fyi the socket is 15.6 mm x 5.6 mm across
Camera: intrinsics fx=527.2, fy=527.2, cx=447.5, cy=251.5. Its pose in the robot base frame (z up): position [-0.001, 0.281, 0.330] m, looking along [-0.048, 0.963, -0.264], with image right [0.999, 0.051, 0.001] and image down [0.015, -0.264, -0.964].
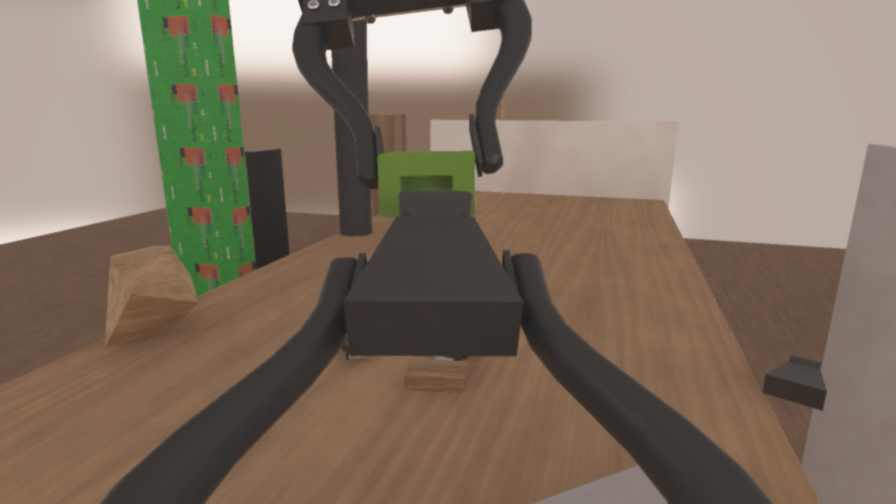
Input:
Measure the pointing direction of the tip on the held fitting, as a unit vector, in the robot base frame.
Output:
[-0.06, 0.95, 0.30]

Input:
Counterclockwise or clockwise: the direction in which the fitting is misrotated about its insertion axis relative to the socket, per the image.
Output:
clockwise

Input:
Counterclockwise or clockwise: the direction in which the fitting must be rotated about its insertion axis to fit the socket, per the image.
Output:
counterclockwise

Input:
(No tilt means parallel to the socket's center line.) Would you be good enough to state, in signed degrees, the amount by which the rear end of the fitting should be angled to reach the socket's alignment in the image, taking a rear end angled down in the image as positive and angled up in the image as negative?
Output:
-20°

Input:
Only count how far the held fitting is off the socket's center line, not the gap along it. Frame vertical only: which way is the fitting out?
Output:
Toward the bottom

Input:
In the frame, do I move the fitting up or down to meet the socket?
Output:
up

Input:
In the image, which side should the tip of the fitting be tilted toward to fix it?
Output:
Right

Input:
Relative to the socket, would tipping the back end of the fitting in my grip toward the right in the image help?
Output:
No

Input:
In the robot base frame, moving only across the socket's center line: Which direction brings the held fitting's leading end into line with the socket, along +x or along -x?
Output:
-x

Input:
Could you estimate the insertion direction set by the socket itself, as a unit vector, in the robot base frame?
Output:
[0.00, 1.00, -0.05]

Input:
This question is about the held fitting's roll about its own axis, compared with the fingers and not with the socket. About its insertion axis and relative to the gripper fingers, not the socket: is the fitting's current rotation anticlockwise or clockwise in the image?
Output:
clockwise

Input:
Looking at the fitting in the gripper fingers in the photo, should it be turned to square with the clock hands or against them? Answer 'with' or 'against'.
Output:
against

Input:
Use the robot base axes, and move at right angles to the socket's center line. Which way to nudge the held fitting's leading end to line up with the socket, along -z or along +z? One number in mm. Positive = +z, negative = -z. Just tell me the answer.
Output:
1.4

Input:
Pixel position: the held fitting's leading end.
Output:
[435, 192]

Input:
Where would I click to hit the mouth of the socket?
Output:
[426, 185]

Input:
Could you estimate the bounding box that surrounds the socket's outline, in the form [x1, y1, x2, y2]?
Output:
[400, 176, 452, 194]

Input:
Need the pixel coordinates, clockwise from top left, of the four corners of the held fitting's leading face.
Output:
[425, 189], [446, 189], [446, 195], [425, 195]

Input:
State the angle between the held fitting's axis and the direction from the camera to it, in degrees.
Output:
26°

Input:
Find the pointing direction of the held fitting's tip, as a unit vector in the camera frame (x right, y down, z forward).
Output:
[-0.01, -0.54, 0.84]

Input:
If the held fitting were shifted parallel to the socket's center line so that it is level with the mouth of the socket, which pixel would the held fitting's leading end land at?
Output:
[437, 190]

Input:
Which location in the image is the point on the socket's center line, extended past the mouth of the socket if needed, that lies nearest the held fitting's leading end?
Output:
[424, 187]

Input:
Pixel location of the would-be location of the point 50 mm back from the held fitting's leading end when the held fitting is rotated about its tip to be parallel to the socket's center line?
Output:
[417, 218]
